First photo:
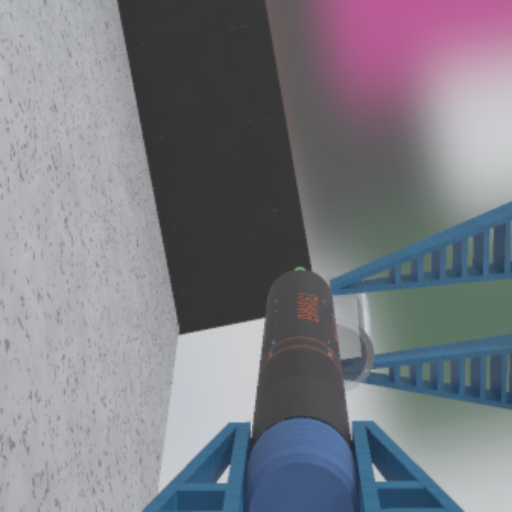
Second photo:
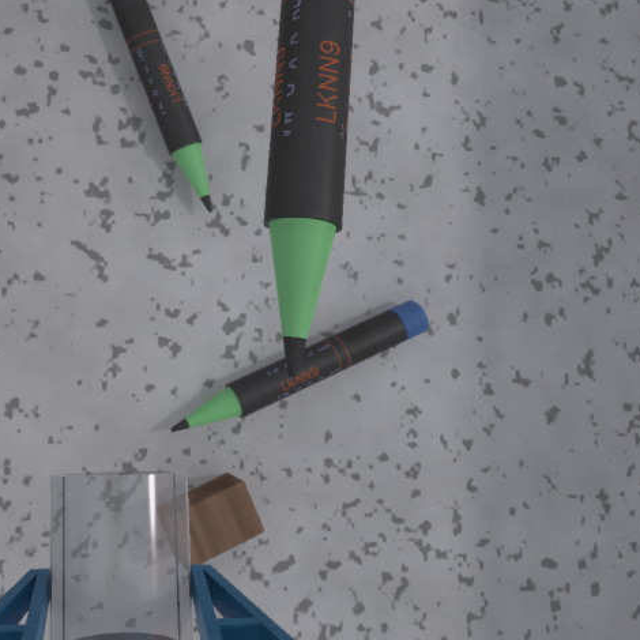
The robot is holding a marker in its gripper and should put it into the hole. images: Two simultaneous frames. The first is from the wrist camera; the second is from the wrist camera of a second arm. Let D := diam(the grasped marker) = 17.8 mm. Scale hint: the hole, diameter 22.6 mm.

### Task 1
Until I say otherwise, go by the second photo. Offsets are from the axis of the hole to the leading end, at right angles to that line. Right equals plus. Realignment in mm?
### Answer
-37 mm

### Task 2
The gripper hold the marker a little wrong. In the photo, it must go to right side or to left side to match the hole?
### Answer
Left side

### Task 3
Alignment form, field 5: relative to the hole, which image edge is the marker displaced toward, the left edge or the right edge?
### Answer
Right edge

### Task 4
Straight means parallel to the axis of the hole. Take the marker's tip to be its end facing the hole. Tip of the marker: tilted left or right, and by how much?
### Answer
Left by 7.9°

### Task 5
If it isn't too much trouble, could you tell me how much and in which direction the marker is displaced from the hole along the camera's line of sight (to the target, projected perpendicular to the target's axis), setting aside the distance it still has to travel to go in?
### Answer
15 mm away from the camera

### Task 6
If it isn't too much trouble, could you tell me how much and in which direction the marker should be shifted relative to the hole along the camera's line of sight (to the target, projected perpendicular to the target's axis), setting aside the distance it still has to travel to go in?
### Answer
15 mm toward the camera
